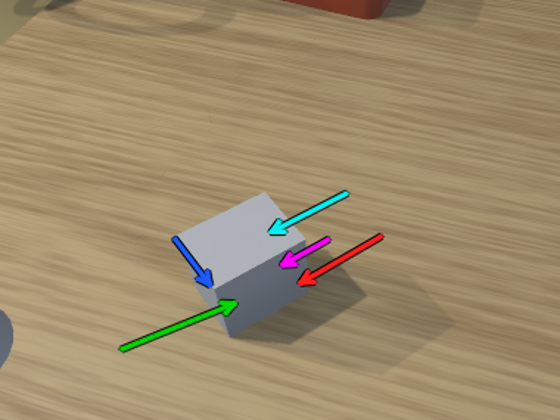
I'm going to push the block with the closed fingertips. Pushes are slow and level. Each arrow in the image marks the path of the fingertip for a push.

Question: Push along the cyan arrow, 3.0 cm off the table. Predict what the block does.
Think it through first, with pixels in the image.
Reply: The push goes from (346, 193) to (271, 231).
In the image, it goes mostly left.
The center of mass is at (247, 265). Projected to the push's height, it's at (242, 245).
The push's line passes through the center of mass.
Pushing left, through the center of mass, slides it with almost no turn.
Answer: It slides along with almost no turn.
